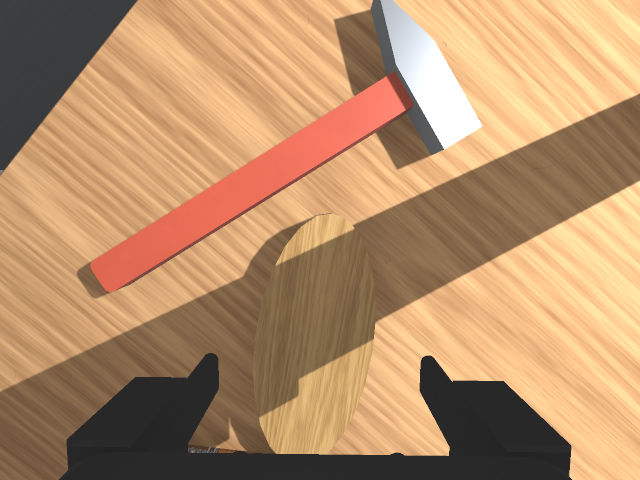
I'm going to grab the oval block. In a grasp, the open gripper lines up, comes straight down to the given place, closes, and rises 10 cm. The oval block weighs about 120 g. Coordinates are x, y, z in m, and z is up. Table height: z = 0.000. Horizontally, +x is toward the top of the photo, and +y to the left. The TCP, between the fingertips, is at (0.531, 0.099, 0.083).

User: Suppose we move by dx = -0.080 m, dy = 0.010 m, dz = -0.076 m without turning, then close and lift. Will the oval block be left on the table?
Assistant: Yes.

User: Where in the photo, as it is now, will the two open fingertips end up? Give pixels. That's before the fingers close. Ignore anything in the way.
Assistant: (240, 437) and (368, 438)
